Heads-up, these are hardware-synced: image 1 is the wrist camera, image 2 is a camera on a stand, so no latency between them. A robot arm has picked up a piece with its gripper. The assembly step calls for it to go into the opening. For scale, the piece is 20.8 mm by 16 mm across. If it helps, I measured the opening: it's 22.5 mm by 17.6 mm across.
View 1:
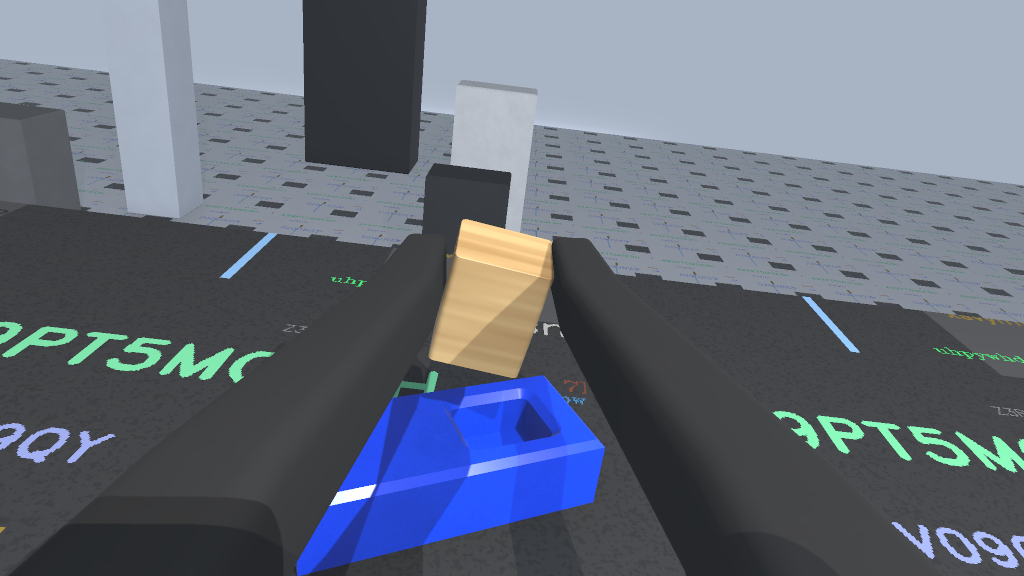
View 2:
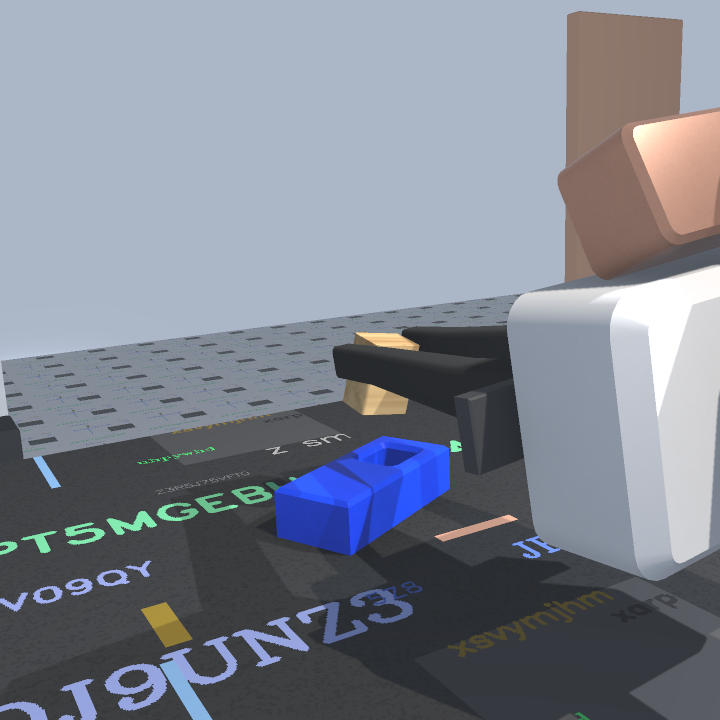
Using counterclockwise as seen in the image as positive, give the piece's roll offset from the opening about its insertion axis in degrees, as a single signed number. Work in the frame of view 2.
-24

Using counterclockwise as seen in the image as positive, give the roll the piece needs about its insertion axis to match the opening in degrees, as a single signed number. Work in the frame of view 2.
24

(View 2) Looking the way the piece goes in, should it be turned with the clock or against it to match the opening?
Against it

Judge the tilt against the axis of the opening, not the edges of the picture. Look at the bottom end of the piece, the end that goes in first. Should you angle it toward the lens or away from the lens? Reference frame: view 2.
toward

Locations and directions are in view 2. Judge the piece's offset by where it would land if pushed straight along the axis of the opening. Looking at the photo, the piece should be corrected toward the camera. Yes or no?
No

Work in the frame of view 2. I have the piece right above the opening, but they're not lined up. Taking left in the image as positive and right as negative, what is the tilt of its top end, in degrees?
-13°

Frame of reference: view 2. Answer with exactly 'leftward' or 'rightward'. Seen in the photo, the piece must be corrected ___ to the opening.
rightward

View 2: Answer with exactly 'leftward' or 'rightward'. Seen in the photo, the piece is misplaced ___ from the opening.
leftward

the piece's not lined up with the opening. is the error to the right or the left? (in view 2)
to the left
